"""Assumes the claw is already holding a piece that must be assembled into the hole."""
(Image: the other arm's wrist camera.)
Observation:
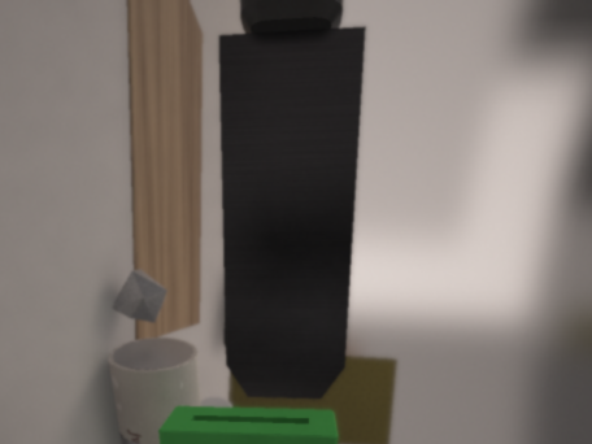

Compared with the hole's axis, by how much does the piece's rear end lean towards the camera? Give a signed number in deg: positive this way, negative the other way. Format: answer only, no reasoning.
-3.0
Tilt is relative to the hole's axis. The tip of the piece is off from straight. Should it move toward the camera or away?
away
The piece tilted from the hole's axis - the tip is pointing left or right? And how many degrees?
left, 0.6°
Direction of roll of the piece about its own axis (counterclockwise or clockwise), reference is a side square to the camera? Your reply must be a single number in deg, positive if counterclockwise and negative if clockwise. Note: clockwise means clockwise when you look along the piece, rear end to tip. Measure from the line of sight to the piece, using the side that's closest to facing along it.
-2.0
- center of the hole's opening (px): (249,419)
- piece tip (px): (284,397)
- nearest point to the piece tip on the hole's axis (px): (249,395)
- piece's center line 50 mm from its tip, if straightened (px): (286,165)
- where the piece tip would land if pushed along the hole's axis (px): (283,421)
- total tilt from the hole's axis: 3.1°
